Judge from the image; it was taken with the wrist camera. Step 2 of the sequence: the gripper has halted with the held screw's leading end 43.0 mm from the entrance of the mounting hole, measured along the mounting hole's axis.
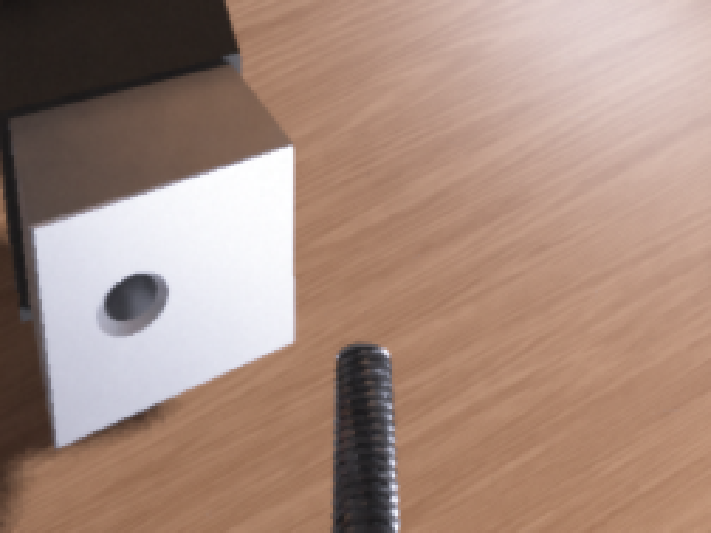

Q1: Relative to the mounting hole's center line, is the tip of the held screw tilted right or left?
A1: right
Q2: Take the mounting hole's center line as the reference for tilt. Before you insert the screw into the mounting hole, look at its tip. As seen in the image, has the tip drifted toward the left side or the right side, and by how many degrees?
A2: The right side, 30 degrees
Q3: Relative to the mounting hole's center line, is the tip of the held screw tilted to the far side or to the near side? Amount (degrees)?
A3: near side, 1°
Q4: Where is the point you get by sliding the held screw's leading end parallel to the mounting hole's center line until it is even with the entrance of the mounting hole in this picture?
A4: (249, 178)
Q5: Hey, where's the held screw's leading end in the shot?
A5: (363, 358)
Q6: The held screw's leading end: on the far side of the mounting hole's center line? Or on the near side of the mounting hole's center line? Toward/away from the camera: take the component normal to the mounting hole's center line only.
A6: near side
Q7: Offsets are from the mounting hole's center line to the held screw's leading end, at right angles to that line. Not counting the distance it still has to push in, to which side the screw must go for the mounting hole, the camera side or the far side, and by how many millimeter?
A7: To the far side, 10.5 mm.
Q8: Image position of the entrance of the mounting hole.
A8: (133, 304)
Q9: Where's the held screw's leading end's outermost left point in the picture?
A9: (336, 362)
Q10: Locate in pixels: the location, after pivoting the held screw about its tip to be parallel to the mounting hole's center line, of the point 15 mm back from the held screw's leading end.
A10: (424, 455)
